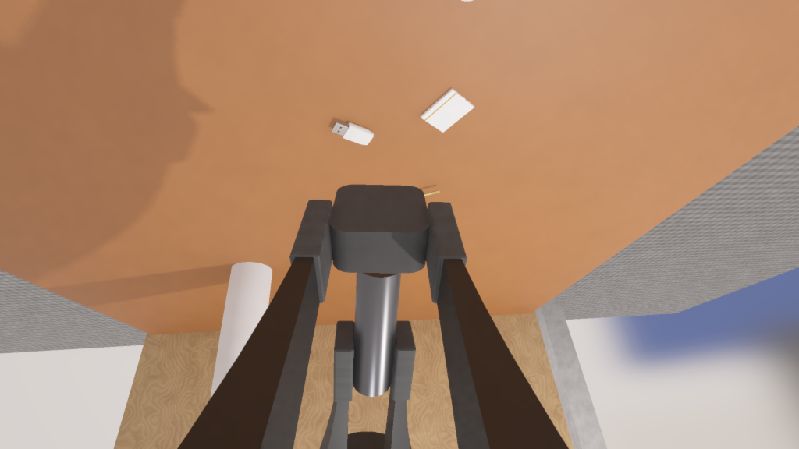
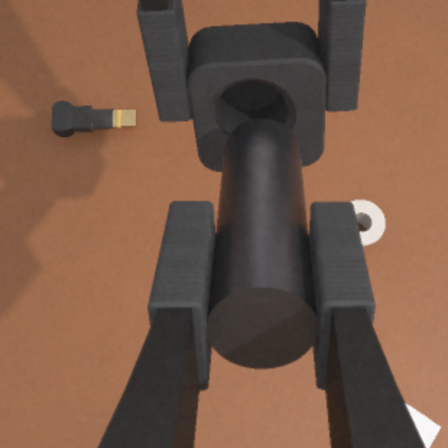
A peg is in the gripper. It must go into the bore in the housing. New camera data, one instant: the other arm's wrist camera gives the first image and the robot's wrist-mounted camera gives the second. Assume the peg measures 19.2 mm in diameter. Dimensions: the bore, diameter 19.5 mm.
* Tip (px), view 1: (379, 265)
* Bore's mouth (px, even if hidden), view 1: (374, 247)
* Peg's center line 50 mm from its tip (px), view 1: (373, 357)
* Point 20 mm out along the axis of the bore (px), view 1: (374, 284)
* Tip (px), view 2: (262, 153)
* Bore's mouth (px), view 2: (251, 117)
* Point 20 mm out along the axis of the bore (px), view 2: (255, 167)
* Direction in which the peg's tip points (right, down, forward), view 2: [-0.04, -0.60, 0.80]
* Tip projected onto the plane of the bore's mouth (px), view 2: (259, 125)
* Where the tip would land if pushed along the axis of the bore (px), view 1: (379, 243)
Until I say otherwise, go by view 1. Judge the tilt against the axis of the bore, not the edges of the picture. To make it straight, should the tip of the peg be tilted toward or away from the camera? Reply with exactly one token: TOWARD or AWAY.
TOWARD
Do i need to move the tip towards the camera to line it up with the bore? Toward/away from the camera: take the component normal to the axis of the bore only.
Yes
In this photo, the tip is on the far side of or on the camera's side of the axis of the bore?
Far side
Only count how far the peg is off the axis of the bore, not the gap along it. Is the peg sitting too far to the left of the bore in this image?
No
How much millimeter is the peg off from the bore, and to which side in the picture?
2.0 mm to the right
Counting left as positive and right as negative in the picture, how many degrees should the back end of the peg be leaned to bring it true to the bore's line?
-2.6°
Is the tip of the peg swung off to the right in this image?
Yes.
